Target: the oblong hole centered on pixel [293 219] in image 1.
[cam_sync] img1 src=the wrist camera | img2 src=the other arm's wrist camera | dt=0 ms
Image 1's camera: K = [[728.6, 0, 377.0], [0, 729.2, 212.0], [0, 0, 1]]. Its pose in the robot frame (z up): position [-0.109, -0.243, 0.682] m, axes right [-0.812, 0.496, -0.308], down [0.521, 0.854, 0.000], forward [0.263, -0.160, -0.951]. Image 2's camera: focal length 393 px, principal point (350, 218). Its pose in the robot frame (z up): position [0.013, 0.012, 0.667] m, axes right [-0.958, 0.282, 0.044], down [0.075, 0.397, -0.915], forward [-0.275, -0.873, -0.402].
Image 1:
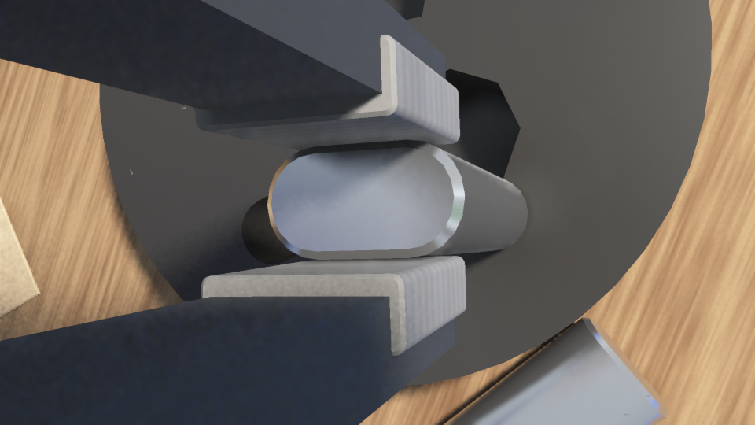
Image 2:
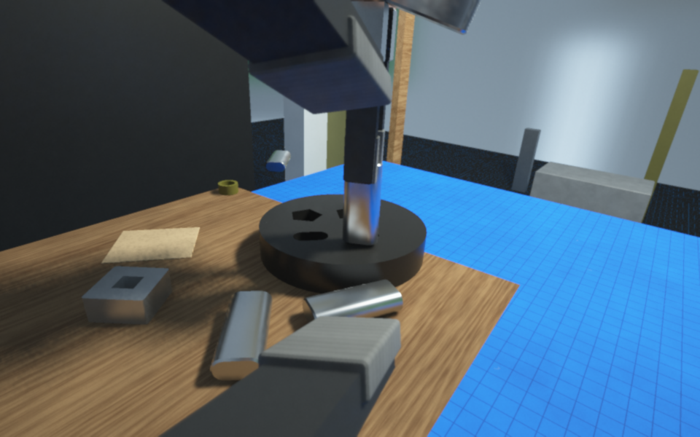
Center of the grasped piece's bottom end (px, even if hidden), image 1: (462, 215)
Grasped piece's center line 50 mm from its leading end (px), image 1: (394, 205)
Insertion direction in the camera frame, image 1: [0.31, 0.00, 0.95]
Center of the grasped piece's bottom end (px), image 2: (359, 241)
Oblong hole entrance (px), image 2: (310, 236)
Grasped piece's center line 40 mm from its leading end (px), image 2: (362, 194)
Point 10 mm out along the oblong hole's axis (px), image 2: (310, 225)
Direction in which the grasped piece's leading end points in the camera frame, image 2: [-0.03, 0.93, 0.37]
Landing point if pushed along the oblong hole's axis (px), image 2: (359, 243)
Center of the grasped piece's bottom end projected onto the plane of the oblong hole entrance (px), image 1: (464, 215)
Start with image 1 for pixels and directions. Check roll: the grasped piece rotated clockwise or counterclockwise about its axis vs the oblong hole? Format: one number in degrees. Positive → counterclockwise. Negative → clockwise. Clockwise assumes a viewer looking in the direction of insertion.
-23.7
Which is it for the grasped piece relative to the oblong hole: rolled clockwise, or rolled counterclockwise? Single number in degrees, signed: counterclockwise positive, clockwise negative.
-23.7
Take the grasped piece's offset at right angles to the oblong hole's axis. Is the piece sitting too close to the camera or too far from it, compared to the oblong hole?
Too close
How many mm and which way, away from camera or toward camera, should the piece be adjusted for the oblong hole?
42.2 mm away from the camera.
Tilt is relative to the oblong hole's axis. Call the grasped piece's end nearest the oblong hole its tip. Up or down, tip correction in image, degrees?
Up 2.0°
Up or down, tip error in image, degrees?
Down 2.0°
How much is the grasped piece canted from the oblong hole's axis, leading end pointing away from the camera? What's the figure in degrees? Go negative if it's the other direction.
-1.1
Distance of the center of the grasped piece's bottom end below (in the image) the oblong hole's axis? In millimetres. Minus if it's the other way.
-0.1
